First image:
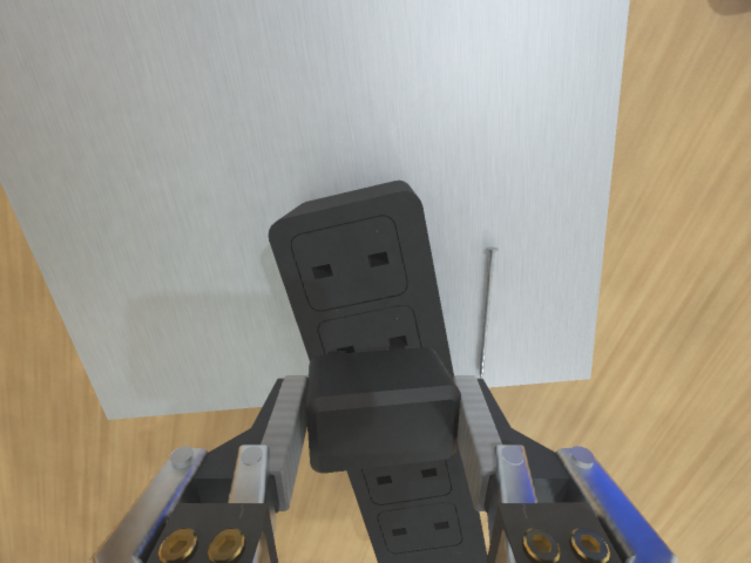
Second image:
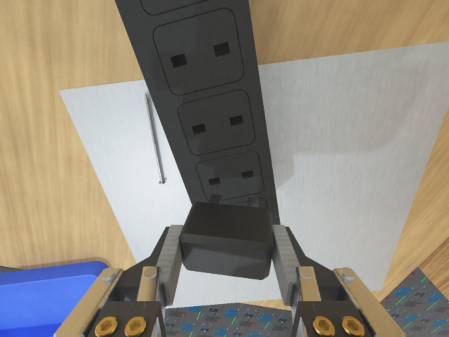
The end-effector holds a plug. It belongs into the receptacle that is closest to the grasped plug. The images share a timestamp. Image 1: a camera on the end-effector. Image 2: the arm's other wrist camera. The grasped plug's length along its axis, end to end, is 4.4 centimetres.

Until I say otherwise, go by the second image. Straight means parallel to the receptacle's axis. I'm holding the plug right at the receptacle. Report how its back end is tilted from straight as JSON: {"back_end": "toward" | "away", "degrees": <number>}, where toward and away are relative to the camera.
{"back_end": "away", "degrees": 2}
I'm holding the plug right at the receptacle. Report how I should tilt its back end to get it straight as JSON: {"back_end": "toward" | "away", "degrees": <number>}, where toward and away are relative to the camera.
{"back_end": "toward", "degrees": 2}
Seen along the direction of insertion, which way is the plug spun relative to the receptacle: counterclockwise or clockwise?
It's spun clockwise.
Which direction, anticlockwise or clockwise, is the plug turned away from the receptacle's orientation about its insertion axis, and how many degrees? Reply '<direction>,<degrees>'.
clockwise,13
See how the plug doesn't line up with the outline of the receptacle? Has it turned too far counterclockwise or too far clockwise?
clockwise
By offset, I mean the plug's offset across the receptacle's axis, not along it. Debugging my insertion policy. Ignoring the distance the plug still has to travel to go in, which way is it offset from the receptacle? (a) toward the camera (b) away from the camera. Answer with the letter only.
b
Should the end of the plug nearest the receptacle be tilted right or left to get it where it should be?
left
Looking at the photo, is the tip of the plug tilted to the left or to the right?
To the right.
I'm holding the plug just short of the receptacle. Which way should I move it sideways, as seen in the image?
Left.
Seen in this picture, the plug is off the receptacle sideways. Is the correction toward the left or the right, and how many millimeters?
Toward the left, 1.1 mm
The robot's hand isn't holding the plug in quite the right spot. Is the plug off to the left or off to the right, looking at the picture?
It's off to the right.
